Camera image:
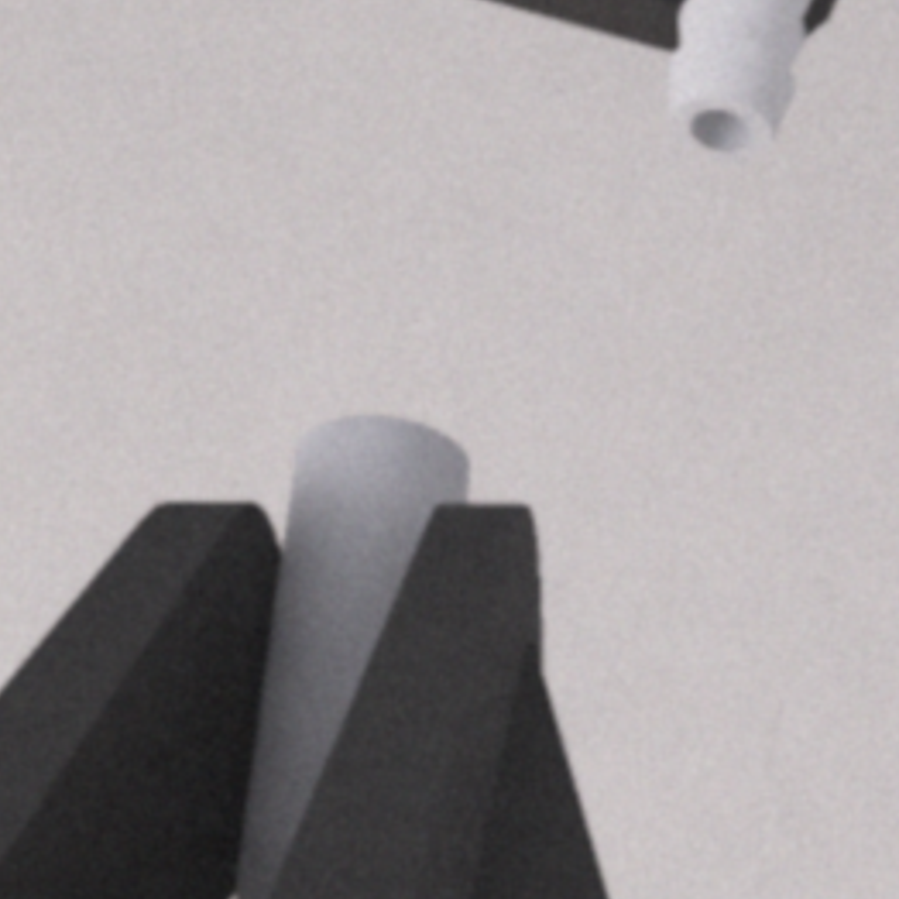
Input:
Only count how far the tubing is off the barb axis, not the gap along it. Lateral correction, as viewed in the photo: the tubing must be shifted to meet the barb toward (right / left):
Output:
Right
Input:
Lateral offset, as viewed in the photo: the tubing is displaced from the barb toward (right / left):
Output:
Left
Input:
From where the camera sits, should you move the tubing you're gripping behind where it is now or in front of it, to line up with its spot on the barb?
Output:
In front
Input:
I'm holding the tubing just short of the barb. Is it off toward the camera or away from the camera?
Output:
It's off away from the camera.
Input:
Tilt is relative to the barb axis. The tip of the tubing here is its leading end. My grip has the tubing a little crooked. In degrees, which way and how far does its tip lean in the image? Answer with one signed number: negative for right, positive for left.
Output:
8°
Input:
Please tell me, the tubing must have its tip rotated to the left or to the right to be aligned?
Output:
To the right.
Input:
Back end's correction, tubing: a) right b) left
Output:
b
